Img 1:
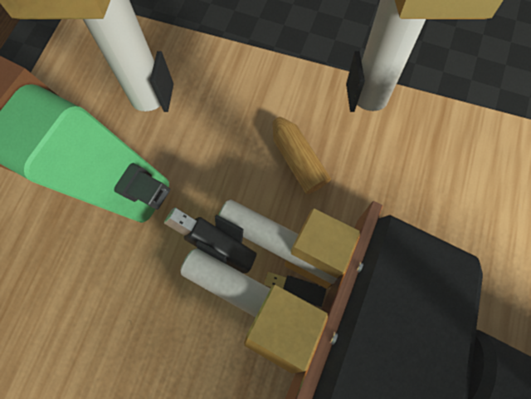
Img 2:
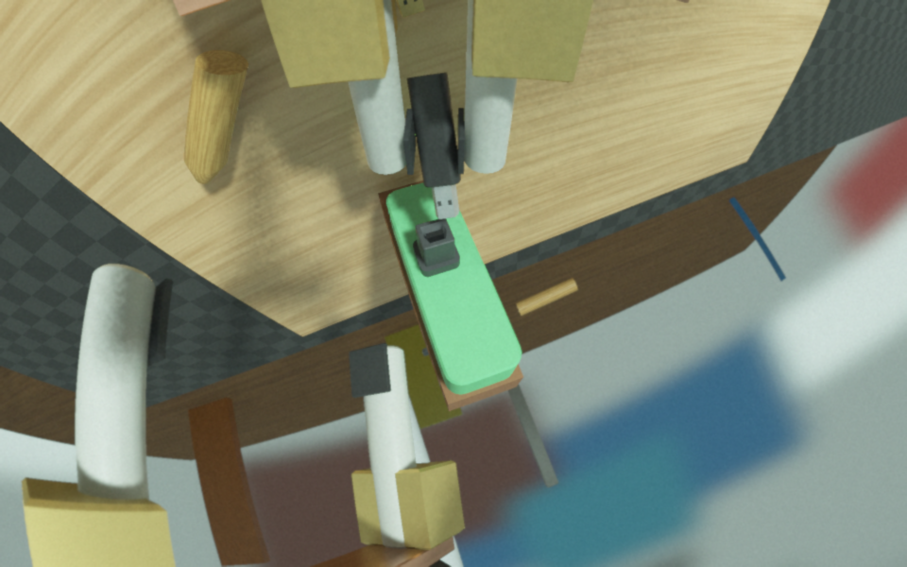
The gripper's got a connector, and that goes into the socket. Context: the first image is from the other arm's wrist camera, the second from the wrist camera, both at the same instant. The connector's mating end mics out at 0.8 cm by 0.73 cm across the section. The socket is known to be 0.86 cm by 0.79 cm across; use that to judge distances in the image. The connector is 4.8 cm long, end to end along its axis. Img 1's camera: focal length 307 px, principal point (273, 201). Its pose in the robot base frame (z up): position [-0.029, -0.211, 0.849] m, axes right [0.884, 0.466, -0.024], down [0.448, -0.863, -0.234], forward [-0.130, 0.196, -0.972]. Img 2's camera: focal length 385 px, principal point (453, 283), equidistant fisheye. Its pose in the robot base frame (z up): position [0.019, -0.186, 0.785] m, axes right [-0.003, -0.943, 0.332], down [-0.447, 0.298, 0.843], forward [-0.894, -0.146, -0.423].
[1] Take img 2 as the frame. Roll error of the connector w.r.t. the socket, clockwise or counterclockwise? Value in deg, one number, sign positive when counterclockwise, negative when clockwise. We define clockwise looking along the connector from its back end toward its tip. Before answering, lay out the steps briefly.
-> Across its tip, its midline runs from (436, 215) to (458, 213)
Matched to the socket, that would run from (436, 217) to (458, 212)
So it's rolled about 19° clockwise
So: -19

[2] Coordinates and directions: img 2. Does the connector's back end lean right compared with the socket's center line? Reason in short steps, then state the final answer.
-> Tip at (447, 214)
30 mm back along its center line: (435, 130)
If it were straight, that would be at (445, 152)
The difference has a component of 9.2 px left
At about 3.3 px/mm, that's 9.2 / 3.3 = 2.8 mm
Its back end leans asin(2.8 / 30) = 5° that way, so its tip points right
So: No

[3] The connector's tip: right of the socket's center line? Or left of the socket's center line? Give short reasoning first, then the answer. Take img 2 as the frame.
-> Tip at (447, 214), socket at (434, 232)
Gap along the axis ≈ 8.7 mm
Pushed straight in, it lands at (447, 228)
Its miss has a component of 13.4 px right
Scale that way ≈ 2.73 px/mm
Offset = 13.4 / 2.73 = 4.9 mm
So: Right

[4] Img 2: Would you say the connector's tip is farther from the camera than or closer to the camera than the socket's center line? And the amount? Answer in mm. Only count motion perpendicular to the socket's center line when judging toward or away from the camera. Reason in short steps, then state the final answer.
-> Img 2: tip at (447, 214), socket at (434, 232)
Img 1: tip at (170, 214), socket at (160, 197)
Let g be the gap along the axis, d the offset away from img 2's camera, and s the offset to the right in img 2
s ≈ 4.9 mm
In img 2 it looks 5.8 mm out along the axis: 0.56 g + 0.83 d - 0.03 s = 5.8
In img 1 it looks 7.7 mm out along the axis: 0.9 g + 0.41 d - 0.14 s = 7.7
Solving: g = 8.7 mm, d = 1.3 mm
So: 1.3 mm farther

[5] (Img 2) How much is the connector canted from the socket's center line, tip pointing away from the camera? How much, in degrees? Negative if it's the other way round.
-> -32
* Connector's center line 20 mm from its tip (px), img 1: (205, 235)
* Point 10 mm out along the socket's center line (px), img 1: (178, 206)
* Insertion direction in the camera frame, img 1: [-0.88, -0.45, 0.13]
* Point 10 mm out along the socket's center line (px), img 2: (433, 216)
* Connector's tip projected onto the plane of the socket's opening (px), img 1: (154, 206)

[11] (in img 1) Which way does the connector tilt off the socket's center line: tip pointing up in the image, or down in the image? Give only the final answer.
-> Up

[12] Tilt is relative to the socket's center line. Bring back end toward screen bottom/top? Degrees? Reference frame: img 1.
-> Toward screen top, 4°
